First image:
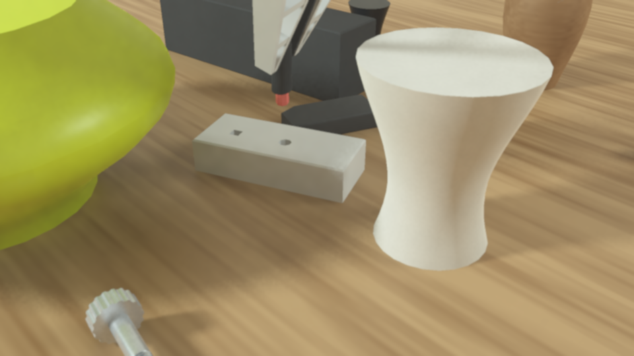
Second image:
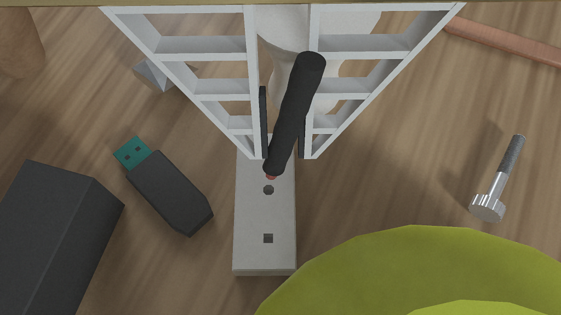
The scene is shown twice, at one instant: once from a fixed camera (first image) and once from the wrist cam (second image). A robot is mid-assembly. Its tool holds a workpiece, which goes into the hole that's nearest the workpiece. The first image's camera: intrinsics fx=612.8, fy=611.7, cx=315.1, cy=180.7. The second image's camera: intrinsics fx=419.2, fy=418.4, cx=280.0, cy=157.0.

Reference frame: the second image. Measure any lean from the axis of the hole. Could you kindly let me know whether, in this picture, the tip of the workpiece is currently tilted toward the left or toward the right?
The tip is tilted toward the left.

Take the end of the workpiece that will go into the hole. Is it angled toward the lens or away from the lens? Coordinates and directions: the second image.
Toward the lens

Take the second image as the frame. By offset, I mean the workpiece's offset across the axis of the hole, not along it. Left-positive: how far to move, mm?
1.3 mm

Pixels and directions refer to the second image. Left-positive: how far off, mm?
-1.3 mm

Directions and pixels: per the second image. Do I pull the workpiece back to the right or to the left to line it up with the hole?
left
